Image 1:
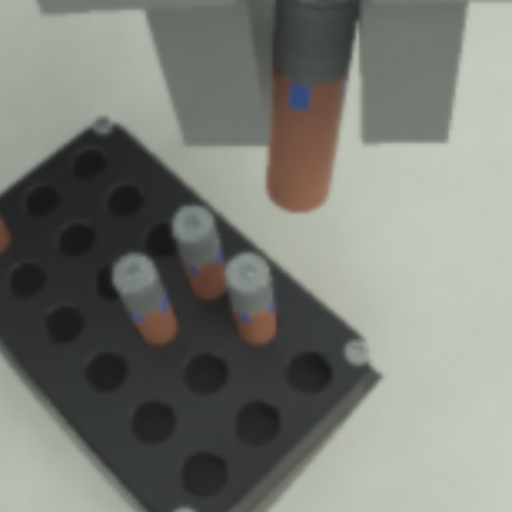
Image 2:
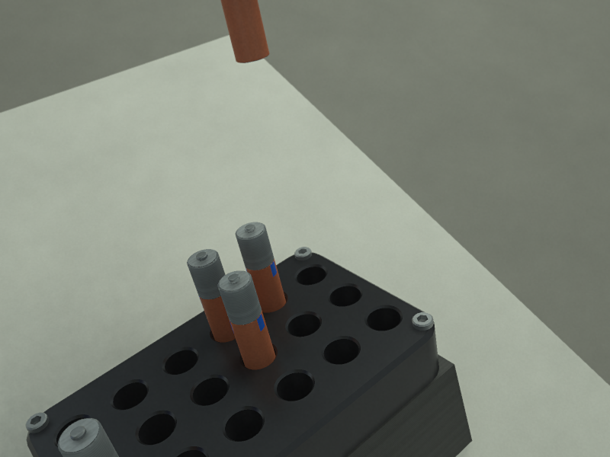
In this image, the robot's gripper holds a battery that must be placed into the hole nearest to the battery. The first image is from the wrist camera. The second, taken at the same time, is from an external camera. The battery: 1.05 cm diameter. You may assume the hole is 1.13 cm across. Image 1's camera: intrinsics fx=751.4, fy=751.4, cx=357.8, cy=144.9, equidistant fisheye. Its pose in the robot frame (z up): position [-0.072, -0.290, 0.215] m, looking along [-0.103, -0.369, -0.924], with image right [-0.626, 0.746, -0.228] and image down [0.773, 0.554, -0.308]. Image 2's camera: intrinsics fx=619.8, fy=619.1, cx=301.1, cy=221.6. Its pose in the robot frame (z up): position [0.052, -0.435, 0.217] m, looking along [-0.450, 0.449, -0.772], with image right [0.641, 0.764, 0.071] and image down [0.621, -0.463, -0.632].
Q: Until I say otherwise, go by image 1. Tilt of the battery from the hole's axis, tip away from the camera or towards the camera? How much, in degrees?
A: Towards, 0.7°

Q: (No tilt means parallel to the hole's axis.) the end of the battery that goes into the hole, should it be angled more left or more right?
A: right

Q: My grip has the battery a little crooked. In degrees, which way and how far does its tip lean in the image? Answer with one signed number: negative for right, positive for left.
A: 4.5°
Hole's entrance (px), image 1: (308,370)
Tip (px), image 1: (298,187)
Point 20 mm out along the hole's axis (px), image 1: (307,342)
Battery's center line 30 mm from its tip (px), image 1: (311,60)
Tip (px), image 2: (253,58)
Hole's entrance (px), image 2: (310,274)
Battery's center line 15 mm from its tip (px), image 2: (241,7)
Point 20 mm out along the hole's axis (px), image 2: (300,230)
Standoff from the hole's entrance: 84.5 mm
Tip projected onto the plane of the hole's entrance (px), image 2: (306,275)
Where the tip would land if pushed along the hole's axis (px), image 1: (306,364)
